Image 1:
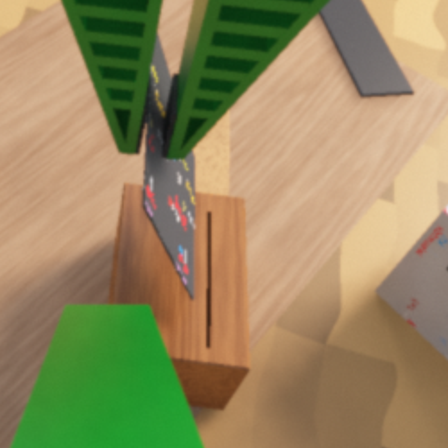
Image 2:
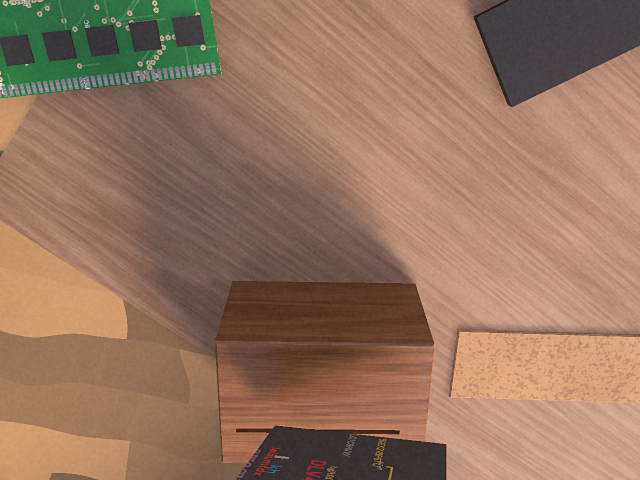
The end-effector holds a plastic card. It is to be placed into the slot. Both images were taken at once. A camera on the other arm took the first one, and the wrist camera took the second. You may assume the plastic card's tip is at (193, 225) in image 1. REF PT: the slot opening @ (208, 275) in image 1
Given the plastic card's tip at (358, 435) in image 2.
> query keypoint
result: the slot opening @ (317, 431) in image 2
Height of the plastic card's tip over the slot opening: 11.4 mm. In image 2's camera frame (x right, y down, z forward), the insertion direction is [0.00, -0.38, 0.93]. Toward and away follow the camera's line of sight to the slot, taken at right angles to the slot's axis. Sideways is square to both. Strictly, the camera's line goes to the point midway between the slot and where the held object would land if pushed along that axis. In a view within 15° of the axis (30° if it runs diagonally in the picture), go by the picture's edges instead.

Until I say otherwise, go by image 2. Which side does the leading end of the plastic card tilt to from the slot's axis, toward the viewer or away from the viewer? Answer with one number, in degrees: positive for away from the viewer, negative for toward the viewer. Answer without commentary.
+18
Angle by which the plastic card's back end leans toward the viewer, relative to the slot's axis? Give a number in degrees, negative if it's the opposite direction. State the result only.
+18
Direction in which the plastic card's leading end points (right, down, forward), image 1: [0.24, 0.46, 0.85]
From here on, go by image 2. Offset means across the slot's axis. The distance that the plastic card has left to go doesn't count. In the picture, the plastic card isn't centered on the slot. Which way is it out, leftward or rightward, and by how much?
Rightward, 13 mm
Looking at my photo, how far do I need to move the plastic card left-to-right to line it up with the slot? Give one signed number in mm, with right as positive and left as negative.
-13 mm
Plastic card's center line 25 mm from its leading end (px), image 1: (183, 199)
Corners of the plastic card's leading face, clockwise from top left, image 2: (279, 425), (441, 443), (441, 446), (279, 428)
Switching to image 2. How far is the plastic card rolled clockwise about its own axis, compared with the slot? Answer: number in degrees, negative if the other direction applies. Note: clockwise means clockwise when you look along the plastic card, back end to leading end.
-1
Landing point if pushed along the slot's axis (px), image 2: (356, 412)
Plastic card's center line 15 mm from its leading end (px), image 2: (351, 455)
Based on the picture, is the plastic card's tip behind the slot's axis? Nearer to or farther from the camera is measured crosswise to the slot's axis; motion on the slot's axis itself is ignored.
No
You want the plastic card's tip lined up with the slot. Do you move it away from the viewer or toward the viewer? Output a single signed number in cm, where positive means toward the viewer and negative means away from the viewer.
-0.7
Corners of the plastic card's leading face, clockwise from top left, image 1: (193, 161), (195, 161), (194, 296), (191, 296)
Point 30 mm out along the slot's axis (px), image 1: (226, 232)
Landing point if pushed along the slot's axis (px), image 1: (188, 241)
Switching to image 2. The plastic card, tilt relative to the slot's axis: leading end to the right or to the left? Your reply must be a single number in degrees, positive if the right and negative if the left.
+11
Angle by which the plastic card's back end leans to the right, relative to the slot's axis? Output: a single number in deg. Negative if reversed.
-11
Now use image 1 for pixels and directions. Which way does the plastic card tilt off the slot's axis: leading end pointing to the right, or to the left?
Right
